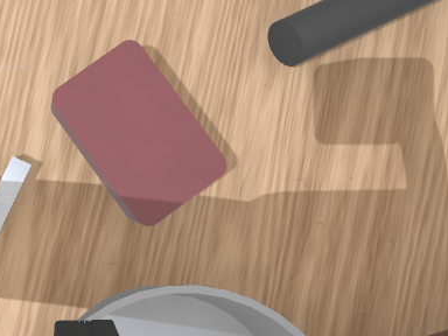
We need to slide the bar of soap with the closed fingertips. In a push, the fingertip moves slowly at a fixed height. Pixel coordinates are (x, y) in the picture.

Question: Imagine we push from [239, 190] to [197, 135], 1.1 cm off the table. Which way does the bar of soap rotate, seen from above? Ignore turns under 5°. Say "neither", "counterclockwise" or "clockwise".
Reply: counterclockwise
